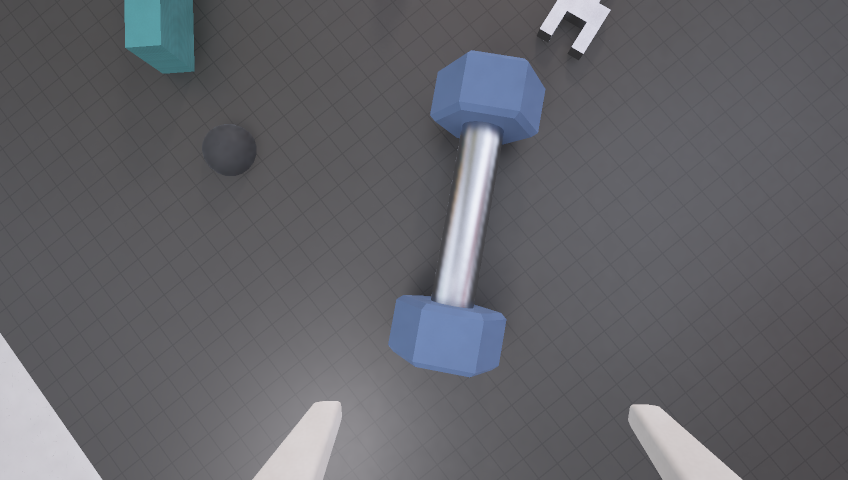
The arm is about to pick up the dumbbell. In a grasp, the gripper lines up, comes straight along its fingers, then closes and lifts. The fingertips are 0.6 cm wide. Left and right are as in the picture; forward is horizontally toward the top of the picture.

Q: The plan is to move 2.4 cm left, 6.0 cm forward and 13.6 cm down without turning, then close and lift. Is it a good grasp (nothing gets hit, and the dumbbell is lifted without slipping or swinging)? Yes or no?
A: No

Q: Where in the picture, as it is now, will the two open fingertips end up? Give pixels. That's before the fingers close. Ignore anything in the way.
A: (357, 216) and (472, 215)

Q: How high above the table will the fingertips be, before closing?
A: 2.6 cm
